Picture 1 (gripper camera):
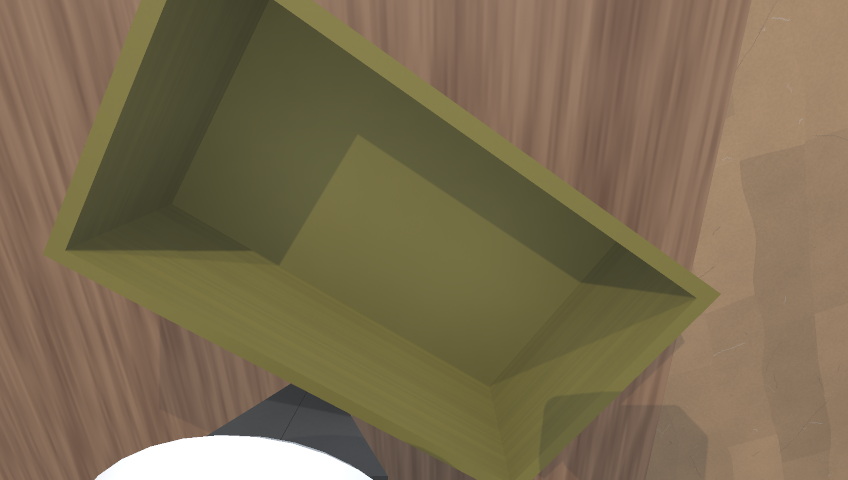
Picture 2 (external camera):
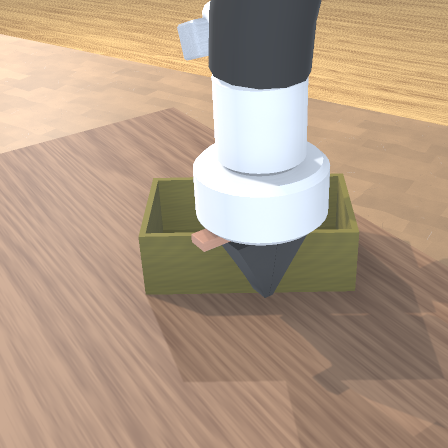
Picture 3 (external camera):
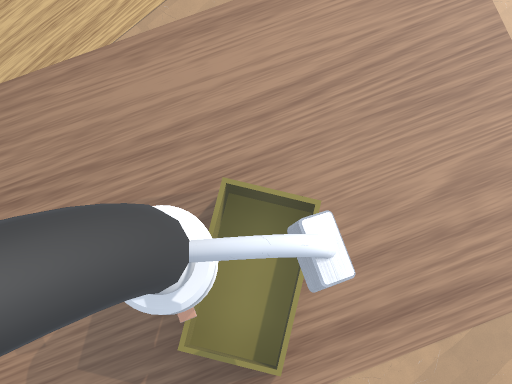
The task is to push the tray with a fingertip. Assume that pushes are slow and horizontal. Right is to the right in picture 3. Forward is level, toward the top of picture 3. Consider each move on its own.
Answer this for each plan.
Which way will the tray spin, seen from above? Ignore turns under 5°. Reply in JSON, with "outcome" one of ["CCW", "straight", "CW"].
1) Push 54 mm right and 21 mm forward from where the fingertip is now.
{"outcome": "CW"}
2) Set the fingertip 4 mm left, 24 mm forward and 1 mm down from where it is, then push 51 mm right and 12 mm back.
{"outcome": "CW"}
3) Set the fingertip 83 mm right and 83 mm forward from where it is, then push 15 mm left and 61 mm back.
{"outcome": "straight"}
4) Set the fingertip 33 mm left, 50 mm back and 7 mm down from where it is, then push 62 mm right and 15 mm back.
{"outcome": "CCW"}
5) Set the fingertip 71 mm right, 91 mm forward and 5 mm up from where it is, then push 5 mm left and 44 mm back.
{"outcome": "straight"}
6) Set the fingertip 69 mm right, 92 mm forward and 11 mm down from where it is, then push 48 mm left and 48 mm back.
{"outcome": "CCW"}
